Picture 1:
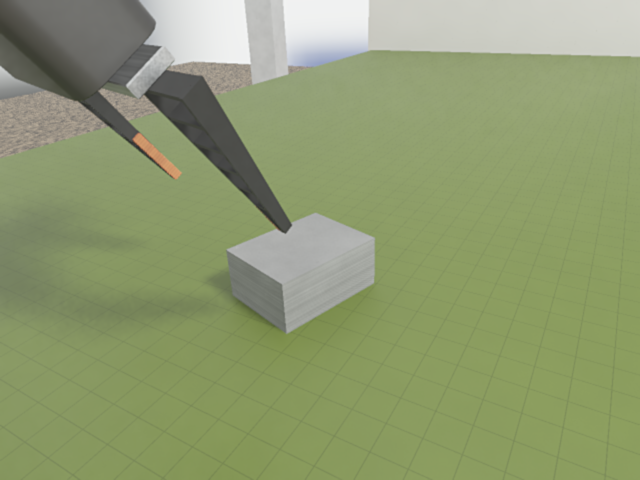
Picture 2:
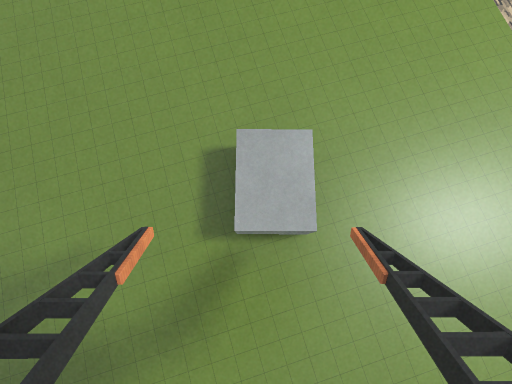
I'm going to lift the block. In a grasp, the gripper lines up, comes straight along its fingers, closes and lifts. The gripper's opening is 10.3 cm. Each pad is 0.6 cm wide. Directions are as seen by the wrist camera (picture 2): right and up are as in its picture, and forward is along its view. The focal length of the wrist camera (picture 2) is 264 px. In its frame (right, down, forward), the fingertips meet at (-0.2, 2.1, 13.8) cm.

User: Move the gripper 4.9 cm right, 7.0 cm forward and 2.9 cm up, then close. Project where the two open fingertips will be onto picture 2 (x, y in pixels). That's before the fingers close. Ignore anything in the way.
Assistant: (250, 181) and (380, 181)

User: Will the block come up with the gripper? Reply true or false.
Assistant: false
